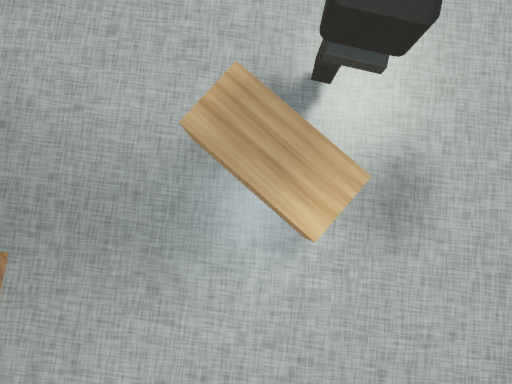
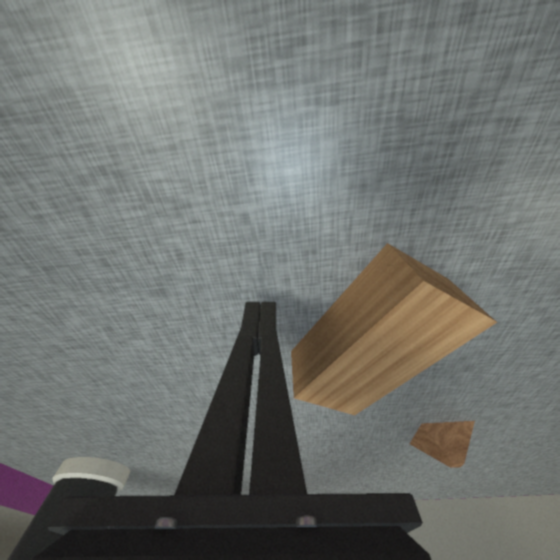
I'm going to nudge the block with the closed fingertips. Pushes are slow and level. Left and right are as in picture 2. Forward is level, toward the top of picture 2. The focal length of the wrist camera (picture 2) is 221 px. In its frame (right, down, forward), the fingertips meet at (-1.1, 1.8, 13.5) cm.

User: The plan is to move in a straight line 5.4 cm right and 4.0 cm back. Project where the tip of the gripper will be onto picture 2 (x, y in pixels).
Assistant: (339, 351)

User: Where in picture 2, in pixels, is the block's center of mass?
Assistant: (368, 340)

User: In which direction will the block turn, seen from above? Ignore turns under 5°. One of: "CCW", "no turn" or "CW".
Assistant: CCW
